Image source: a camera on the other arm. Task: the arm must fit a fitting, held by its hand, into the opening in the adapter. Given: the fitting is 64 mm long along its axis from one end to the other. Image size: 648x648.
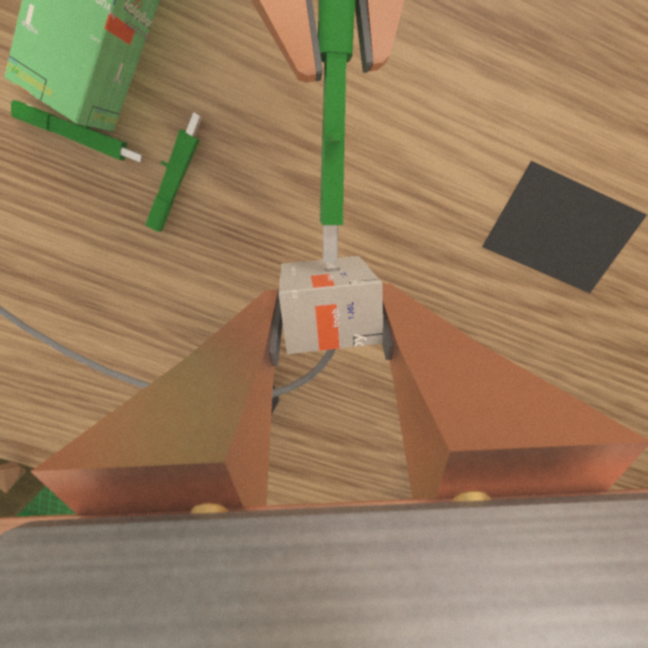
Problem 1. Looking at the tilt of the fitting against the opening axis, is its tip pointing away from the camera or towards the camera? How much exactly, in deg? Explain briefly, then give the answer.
If it were straight, the fitting would be seen about 77° from end-on
It's seen about 77° from end-on
Its tail end leans 77 - 77 = 0°
Final answer: 0 degrees
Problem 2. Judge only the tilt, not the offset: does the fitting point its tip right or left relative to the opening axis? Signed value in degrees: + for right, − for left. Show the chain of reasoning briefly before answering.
Tip at [329, 260]
50 mm back along its center line: [335, 37]
If it were straight, that would be at [313, 37]
The difference has a component of 21.9 px right
At about 4.53 px/mm, that's 21.9 / 4.53 = 4.8 mm
Its tail end leans asin(4.8 / 50) = 6° that way, so its tip points left
Final answer: -6
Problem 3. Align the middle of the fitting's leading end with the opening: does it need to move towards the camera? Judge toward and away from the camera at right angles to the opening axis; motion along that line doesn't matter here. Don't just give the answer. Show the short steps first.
Tip at [329, 260], opening at [332, 269]
Gap along the axis ≈ 3.0 mm
Pushed straight in, it lands at [330, 271]
Its miss has a component of 2.0 px towards the camera
Scale that way ≈ 0.9 px/mm
Offset = 2.0 / 0.9 = 2.2 mm
Final answer: no
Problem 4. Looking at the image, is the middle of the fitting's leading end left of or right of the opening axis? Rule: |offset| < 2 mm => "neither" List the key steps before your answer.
Tip at [329, 260], opening at [332, 269]
Gap along the axis ≈ 3.0 mm
Pushed straight in, it lands at [330, 271]
Its miss has a component of 1.8 px left
Scale that way ≈ 3.53 px/mm
Offset = 1.8 / 3.53 = 0.5 mm
Final answer: neither
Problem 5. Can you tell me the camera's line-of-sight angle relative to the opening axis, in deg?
75 degrees
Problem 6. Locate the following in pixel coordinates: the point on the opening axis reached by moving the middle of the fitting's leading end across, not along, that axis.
[331, 258]
